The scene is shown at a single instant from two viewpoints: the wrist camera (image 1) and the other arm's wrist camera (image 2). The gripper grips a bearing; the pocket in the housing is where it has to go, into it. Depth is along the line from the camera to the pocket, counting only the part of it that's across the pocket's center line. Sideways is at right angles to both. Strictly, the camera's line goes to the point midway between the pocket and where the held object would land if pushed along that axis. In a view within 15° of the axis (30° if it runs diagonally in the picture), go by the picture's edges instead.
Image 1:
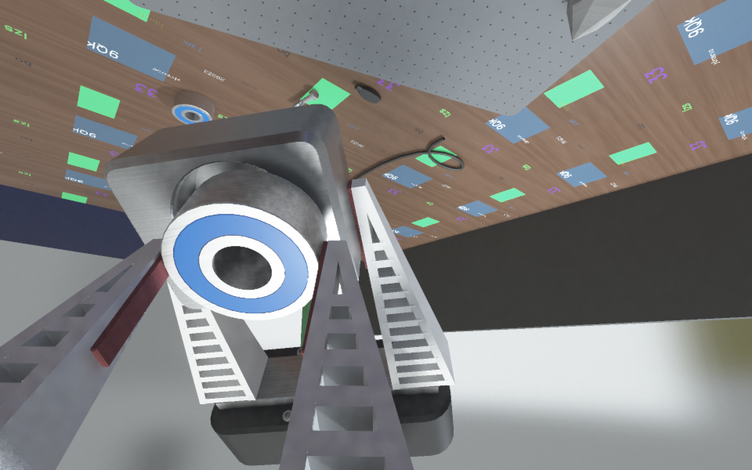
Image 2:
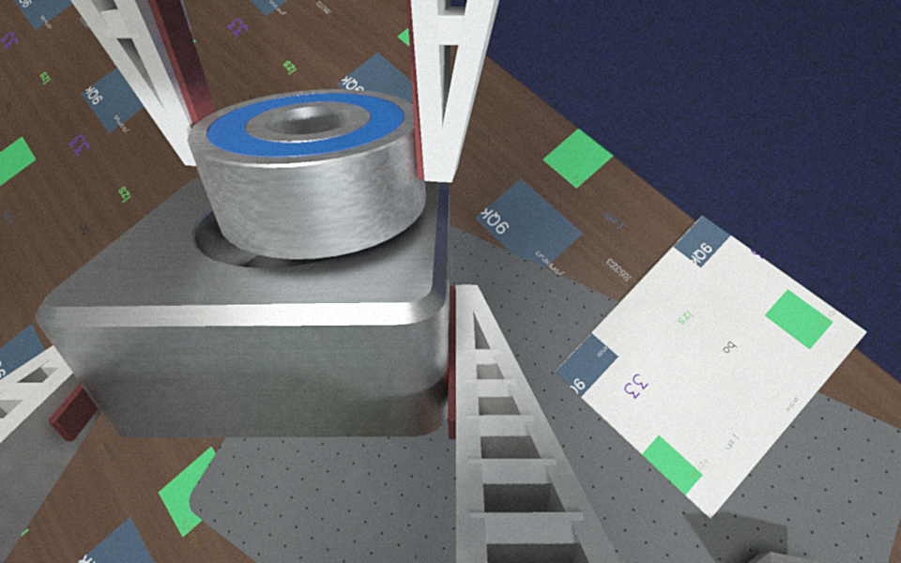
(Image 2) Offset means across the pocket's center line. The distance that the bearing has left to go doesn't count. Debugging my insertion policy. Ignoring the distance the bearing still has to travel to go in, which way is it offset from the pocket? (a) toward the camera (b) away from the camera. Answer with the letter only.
a

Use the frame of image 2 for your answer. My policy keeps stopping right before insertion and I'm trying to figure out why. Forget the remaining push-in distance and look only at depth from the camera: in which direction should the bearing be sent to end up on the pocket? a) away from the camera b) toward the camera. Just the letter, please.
a

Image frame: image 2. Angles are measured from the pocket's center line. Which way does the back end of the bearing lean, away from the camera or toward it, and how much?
Toward the camera, 3 degrees.

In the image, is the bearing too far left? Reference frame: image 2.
No

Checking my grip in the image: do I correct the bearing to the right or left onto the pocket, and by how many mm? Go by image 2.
Left, 5.0 mm
